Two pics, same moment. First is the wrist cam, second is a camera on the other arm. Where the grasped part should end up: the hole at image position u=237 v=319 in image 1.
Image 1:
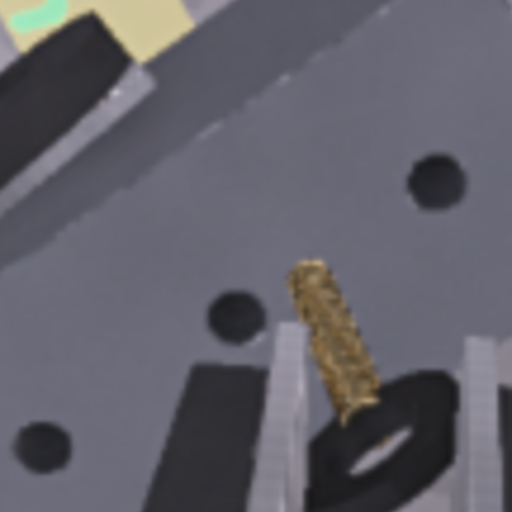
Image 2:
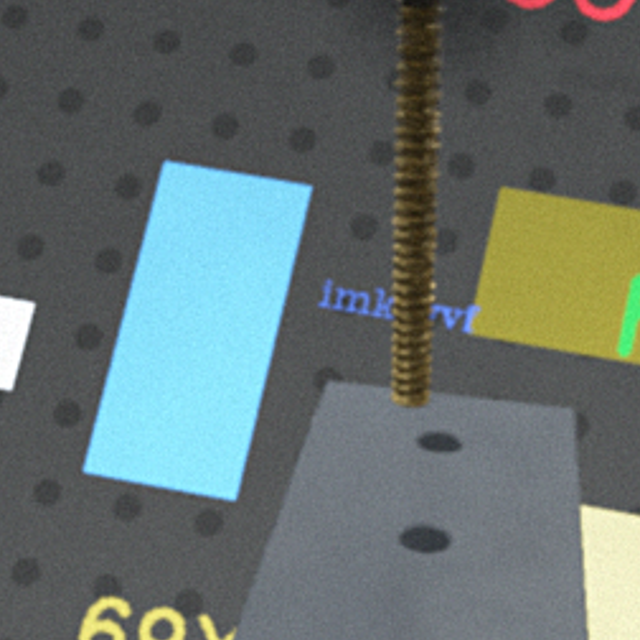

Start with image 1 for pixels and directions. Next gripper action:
Swing the grasped part's rear end 2 degrees to the left and 2 degrees further from the camera, pivoting on its tip. Shift the grasped part 7 mm to the left and 6 mm further from the camera. Then slide it straight in.
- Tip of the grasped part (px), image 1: [310, 281]
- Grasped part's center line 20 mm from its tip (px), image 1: [344, 364]
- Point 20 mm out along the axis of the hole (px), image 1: [252, 411]
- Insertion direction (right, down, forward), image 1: [-0.20, -0.51, 0.83]
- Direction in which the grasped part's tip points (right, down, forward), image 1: [-0.24, -0.47, 0.85]
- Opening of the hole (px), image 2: [424, 537]
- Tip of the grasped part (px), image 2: [410, 401]
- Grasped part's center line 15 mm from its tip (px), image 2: [415, 225]
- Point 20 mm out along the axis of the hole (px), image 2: [436, 324]
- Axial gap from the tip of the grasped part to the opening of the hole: 10 mm
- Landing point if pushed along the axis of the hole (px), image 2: [406, 493]
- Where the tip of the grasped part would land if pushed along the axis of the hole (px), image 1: [299, 242]

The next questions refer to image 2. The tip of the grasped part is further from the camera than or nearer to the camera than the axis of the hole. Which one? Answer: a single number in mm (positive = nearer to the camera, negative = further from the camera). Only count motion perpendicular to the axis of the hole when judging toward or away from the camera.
-9

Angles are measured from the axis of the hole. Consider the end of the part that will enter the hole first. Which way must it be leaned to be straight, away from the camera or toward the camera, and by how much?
Away from the camera, 3°

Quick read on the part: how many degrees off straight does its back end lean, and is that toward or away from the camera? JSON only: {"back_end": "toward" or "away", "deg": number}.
{"back_end": "away", "deg": 3}
